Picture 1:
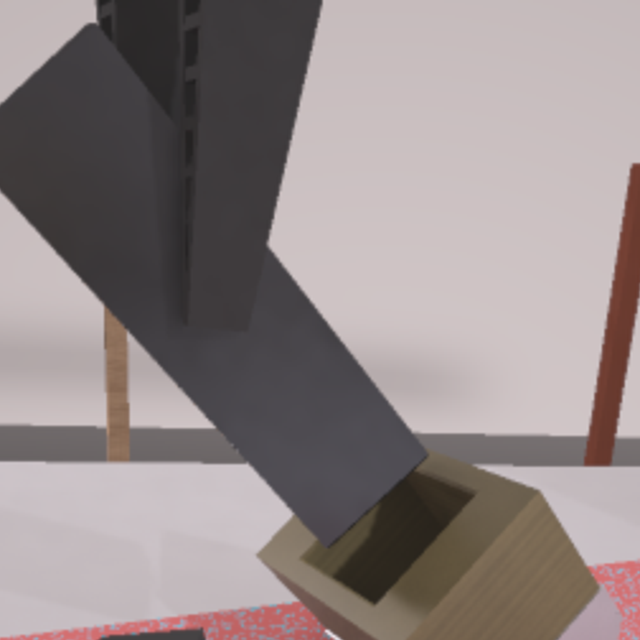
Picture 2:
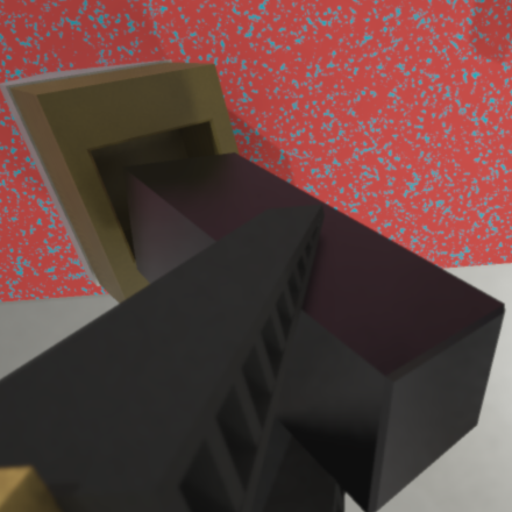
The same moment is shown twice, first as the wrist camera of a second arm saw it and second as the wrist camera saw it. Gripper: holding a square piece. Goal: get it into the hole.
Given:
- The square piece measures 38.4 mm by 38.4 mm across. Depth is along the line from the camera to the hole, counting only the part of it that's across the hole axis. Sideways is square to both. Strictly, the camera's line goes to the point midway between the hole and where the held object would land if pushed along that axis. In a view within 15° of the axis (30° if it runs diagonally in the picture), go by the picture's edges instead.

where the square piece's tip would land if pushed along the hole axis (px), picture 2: [170, 200]
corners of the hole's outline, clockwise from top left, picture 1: [392, 460], [474, 493], [374, 603], [302, 557]
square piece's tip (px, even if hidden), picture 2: [185, 208]
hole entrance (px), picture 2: [173, 189]
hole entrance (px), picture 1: [384, 527]
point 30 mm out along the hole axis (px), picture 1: [328, 457]

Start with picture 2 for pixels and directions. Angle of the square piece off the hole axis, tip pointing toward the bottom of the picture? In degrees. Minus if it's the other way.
-7

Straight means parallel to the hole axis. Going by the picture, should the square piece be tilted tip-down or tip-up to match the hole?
tip-down
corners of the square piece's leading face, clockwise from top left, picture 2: [125, 168], [230, 154], [233, 239], [138, 264]
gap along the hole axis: 13.8 mm
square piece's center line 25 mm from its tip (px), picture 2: [219, 233]

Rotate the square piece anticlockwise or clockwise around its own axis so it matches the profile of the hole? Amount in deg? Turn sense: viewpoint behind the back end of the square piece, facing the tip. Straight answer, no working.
9 deg anticlockwise
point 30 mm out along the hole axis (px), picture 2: [209, 205]

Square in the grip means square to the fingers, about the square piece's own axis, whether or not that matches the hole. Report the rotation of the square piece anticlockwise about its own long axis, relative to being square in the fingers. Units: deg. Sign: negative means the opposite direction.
-9
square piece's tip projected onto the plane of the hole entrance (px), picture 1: [382, 517]
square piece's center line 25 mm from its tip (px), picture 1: [304, 423]
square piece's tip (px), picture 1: [358, 487]

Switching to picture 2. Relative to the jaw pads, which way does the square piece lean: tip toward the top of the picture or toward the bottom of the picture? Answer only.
up
